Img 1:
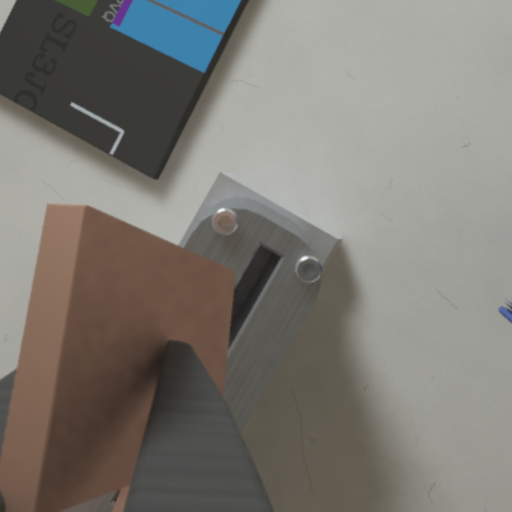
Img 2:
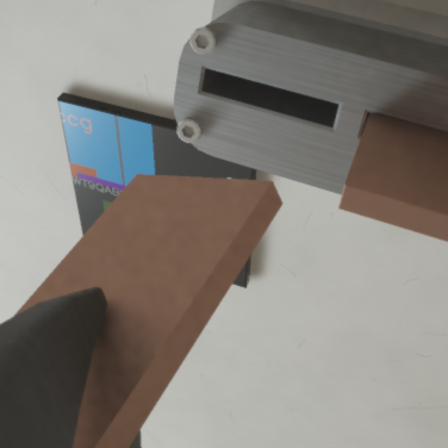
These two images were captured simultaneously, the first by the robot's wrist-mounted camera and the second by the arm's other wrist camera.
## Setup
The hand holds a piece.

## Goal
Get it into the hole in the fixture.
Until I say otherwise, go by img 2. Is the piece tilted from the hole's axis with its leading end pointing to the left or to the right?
Right

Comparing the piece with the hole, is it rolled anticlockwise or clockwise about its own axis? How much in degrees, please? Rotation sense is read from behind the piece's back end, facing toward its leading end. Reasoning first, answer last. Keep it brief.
Across its leading end, its midline runs from [199, 176] to [210, 197]
Matched to the hole, that would run from [205, 177] to [205, 195]
So it's rolled about 27° anticlockwise
Final answer: Anticlockwise, 27°

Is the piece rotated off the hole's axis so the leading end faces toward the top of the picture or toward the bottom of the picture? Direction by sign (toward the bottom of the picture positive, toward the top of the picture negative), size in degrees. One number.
-20

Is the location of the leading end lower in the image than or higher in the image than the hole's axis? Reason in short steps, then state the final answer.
Leading end at [205, 186], hole at [267, 98]
Gap along the axis ≈ 40.6 mm
Pushed straight in, it lands at [263, 112]
Its miss has a component of 14.2 px toward the bottom of the picture
Scale that way ≈ 4.05 px/mm
Offset = 14.2 / 4.05 = 3.5 mm
Final answer: Lower

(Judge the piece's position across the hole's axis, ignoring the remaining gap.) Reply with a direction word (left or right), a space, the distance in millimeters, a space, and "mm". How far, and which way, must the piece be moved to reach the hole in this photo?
right 0.9 mm
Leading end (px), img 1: [214, 357]
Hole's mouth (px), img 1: [237, 310]
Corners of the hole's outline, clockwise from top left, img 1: [260, 245], [281, 257], [214, 374], [193, 362]
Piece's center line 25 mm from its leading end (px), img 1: [163, 355]
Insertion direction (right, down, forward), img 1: [0.00, -0.01, 1.00]
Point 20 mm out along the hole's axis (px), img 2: [242, 128]
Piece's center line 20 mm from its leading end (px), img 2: [142, 269]
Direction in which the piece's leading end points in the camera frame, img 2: [0.48, -0.62, 0.62]
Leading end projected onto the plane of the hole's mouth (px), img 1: [224, 301]

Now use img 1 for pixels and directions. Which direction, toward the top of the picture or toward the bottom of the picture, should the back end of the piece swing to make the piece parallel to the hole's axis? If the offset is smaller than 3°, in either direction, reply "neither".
Down
